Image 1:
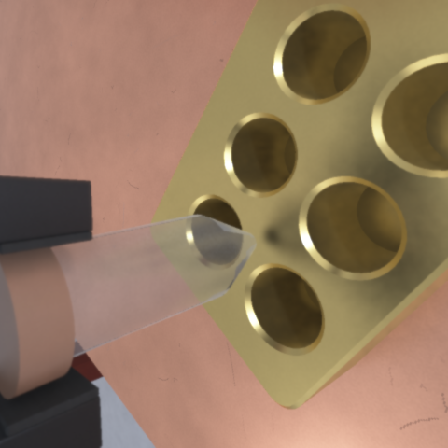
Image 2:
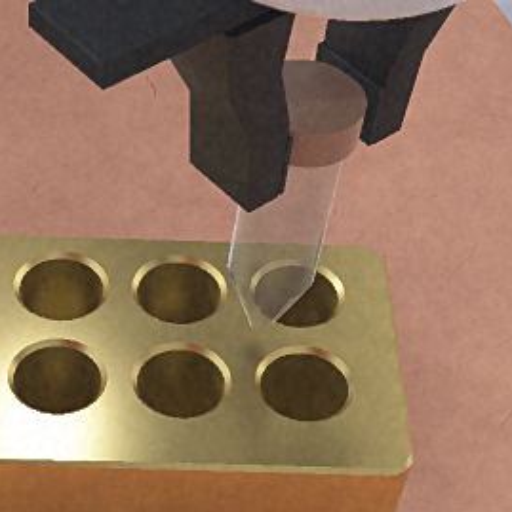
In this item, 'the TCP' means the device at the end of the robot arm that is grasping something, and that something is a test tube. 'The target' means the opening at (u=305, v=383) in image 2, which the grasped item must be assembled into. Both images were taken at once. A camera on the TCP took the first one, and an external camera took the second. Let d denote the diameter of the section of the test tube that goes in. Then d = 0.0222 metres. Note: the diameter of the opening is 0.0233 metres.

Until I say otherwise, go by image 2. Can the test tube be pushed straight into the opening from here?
No. Shift the test tube 14.6 mm right and 12.9 mm toward the camera. Then guide it straight in.

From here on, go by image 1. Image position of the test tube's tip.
(248, 241)

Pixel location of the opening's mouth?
(212, 231)

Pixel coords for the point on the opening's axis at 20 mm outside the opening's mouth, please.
(169, 239)

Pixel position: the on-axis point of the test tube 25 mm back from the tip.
(188, 259)

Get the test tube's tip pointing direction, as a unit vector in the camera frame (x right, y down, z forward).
[0.79, -0.07, 0.61]

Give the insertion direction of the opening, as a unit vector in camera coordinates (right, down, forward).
[0.79, -0.03, 0.61]

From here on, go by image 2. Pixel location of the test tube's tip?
(259, 322)

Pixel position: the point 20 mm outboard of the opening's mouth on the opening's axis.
(315, 332)

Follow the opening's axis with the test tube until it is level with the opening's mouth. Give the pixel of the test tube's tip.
(257, 337)

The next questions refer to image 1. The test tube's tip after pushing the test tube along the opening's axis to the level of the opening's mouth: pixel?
(260, 239)

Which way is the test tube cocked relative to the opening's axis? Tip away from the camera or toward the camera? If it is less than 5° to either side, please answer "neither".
neither
